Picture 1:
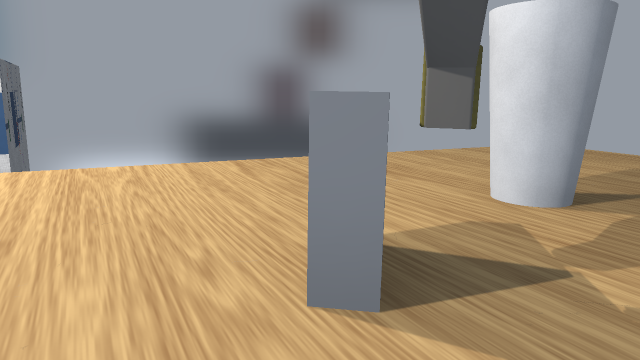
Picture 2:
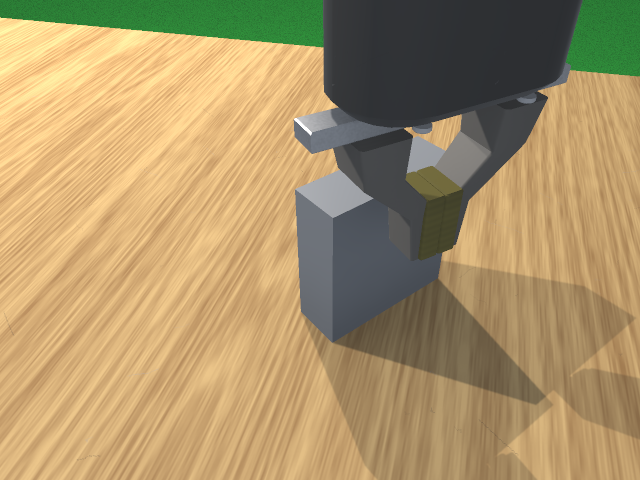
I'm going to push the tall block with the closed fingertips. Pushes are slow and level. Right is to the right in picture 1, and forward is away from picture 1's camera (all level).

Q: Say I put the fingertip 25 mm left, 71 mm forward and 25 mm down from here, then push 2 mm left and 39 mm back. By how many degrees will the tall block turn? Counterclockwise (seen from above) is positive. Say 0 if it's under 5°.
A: 0
